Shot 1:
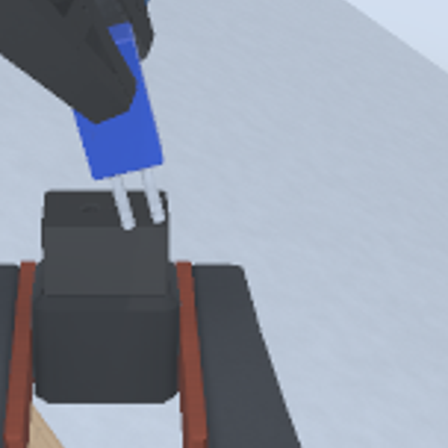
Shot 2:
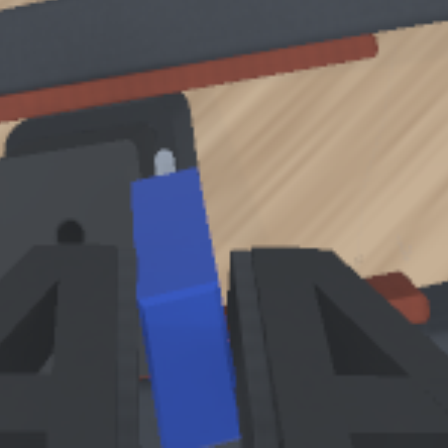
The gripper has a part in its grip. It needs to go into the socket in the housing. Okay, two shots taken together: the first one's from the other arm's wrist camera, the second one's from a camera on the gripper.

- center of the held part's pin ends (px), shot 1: (144, 222)
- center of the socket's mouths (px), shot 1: (105, 208)
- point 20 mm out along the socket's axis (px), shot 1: (105, 44)
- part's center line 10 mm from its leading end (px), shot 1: (123, 147)
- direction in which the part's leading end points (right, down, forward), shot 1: [0.24, 0.79, 0.56]
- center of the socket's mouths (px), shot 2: (72, 263)
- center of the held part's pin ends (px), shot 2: (168, 184)
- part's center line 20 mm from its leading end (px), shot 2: (187, 338)
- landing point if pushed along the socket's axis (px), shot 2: (171, 180)
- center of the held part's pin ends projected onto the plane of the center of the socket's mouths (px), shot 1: (144, 234)
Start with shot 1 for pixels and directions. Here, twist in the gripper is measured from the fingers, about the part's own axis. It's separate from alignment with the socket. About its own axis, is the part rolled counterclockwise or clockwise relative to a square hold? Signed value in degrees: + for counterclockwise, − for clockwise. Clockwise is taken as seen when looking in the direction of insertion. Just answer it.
+13
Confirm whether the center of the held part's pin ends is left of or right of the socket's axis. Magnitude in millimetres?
right, 4.5 mm
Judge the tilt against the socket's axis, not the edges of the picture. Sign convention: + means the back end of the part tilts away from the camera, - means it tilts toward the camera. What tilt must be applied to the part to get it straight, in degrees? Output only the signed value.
+9
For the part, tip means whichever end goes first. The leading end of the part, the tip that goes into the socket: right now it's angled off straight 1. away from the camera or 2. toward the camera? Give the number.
1
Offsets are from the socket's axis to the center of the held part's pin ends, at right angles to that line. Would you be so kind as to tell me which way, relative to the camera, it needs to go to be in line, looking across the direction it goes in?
Away from the camera
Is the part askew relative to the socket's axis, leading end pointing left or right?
right
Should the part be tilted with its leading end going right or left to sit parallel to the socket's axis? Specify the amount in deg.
left, 14°
